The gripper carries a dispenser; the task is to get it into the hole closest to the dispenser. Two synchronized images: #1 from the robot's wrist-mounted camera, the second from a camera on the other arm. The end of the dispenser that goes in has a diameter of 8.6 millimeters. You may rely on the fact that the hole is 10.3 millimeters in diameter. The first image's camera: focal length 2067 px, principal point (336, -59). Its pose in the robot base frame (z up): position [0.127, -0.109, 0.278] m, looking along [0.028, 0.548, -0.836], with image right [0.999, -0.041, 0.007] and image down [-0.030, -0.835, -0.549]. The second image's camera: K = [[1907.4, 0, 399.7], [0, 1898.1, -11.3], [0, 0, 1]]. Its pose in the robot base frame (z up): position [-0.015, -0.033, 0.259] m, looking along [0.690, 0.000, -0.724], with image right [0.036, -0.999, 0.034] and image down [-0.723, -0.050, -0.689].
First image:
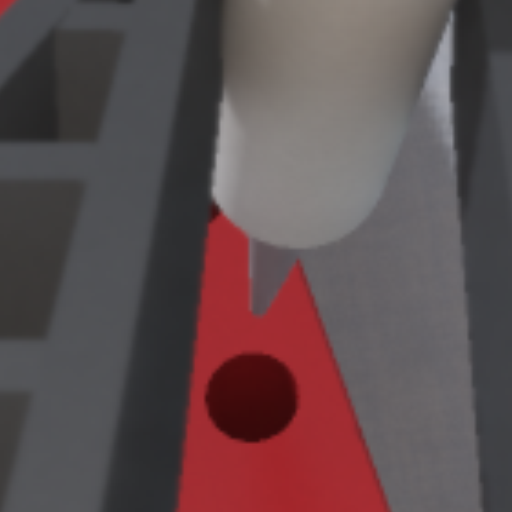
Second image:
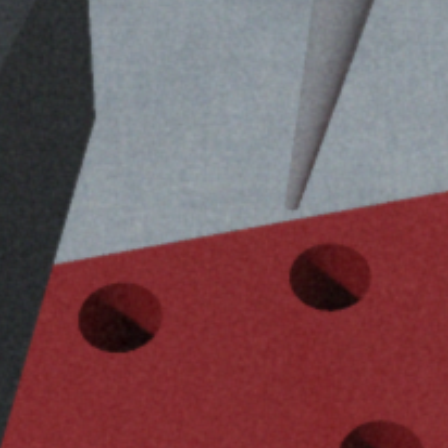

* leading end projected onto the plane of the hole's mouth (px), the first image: (261, 355)
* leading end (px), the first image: (259, 308)
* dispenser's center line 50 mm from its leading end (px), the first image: (295, 162)

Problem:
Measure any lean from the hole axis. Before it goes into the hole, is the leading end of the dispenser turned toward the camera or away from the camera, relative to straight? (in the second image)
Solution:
toward

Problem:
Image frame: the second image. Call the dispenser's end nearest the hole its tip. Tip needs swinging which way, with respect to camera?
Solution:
Away from the camera.
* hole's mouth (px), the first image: (252, 396)
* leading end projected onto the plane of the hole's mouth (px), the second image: (292, 267)
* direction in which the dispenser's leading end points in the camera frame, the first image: [-0.09, 0.41, 0.91]

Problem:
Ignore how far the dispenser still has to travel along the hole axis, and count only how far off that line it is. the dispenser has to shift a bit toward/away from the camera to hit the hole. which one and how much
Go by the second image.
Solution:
toward, 1.5 mm

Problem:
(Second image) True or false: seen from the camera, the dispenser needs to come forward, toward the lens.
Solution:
True
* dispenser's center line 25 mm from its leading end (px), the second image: (328, 59)
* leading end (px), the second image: (291, 205)

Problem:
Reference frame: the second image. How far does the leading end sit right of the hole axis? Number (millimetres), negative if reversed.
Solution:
-4.7
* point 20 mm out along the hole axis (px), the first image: (246, 324)
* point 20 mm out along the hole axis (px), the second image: (331, 178)

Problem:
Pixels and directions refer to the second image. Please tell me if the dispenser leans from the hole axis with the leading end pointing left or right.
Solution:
left
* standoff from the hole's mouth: 12.9 mm
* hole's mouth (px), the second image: (330, 276)

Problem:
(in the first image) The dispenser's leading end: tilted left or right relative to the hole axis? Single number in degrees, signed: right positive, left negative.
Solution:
-4
